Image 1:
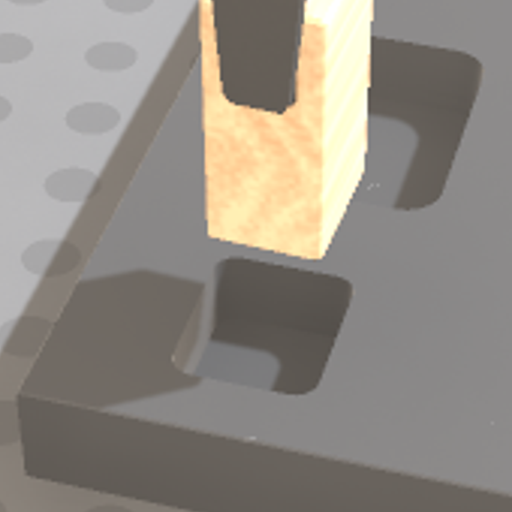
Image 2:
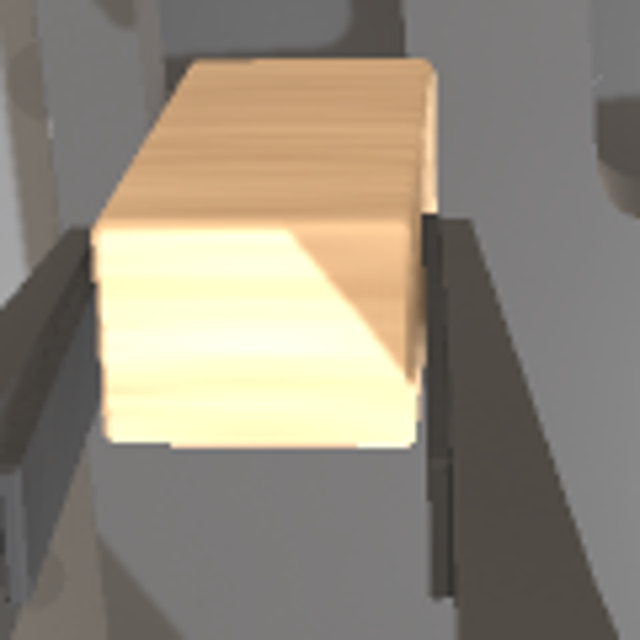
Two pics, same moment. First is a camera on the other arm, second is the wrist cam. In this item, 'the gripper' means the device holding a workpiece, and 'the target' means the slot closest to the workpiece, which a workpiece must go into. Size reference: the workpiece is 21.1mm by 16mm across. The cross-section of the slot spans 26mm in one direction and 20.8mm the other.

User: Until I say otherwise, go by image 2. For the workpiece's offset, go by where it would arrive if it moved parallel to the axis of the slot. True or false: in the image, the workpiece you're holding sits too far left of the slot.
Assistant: False

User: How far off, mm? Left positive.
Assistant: -5 mm

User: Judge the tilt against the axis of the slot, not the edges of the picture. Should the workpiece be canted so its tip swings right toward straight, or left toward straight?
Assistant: Left

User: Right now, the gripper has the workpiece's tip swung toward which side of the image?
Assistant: Right

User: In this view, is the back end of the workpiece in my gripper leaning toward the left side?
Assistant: Yes

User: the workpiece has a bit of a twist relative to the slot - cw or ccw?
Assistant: cw

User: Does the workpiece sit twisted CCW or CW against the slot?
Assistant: It sits twisted 3° CW.

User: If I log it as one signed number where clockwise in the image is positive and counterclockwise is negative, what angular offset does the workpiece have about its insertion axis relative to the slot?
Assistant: 3°
